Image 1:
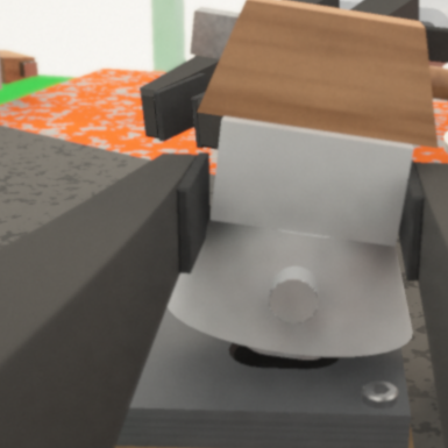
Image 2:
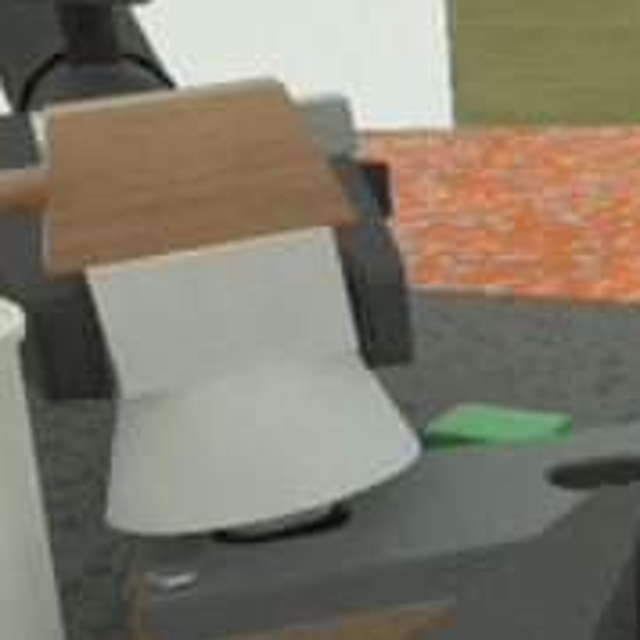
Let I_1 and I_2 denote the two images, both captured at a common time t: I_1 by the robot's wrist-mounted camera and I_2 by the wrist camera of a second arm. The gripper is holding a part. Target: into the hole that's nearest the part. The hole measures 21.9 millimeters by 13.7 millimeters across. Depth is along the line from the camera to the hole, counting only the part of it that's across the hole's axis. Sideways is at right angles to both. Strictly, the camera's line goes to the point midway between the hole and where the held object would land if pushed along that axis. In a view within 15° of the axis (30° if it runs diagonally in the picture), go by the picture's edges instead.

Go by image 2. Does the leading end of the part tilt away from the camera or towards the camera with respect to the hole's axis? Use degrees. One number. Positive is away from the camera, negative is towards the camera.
1

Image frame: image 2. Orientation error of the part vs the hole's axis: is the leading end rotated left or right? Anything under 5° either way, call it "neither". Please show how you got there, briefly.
Leading end at (279, 516)
50 mm back along its center line: (200, 224)
If it were straight, that would be at (240, 220)
The difference has a component of 40.5 px left
At about 6.98 px/mm, that's 40.5 / 6.98 = 5.8 mm
Its tail end leans asin(5.8 / 50) = 7° that way, so its leading end points right
Answer: Right

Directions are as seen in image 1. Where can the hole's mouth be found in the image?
(286, 350)

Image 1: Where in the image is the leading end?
(286, 344)

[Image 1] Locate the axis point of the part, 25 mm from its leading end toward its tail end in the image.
(303, 233)

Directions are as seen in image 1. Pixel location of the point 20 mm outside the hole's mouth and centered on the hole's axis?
(287, 261)

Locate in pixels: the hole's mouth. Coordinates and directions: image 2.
(279, 521)

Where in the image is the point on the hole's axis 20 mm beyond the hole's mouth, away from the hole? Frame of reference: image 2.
(265, 410)

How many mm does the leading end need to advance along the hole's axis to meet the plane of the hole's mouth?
1.2 mm

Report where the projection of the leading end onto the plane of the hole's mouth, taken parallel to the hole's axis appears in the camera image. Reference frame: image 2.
(280, 522)

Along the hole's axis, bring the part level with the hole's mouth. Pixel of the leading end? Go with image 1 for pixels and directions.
(286, 349)

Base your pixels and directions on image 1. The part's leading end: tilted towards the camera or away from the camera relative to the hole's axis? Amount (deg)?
1° away
